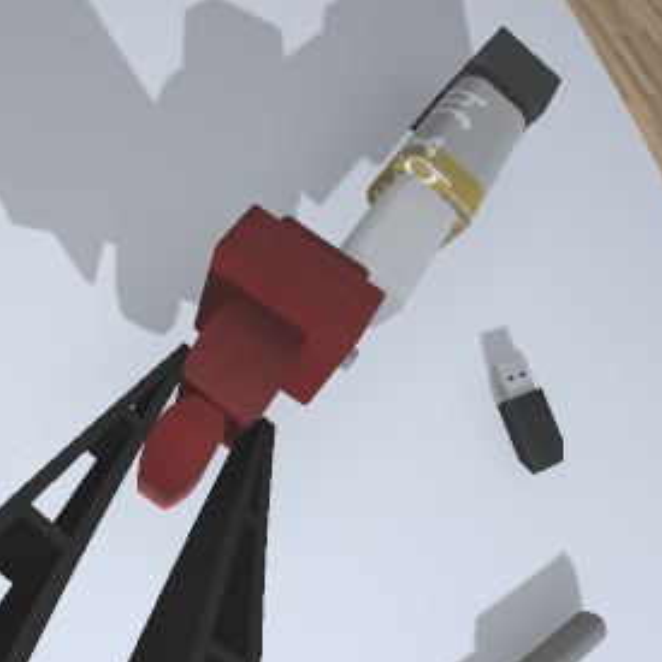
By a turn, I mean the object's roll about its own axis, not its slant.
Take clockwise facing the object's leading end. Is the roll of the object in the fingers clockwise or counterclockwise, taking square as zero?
clockwise
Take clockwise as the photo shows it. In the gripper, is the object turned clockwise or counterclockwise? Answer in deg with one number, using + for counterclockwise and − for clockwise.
+18
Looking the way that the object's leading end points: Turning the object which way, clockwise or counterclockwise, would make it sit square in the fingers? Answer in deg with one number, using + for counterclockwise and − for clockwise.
-18
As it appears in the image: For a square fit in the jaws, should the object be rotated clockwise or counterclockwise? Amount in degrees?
clockwise, 18°
